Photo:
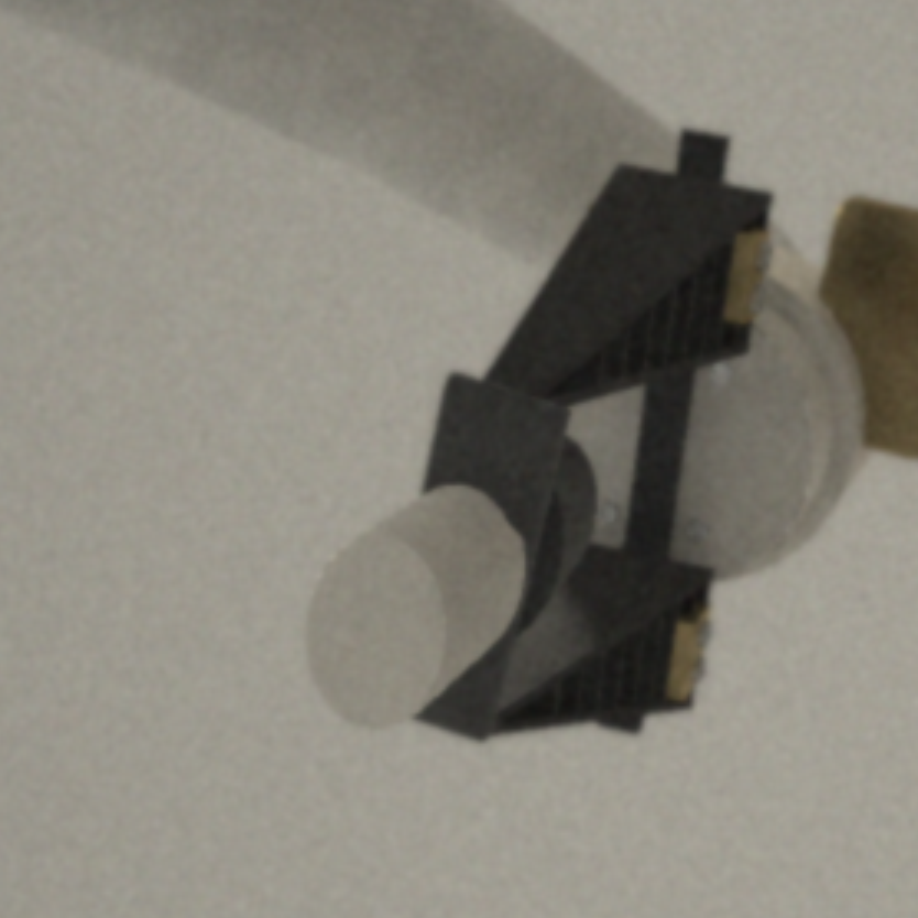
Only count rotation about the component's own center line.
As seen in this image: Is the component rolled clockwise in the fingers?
yes

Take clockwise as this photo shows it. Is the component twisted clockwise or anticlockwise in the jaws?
clockwise
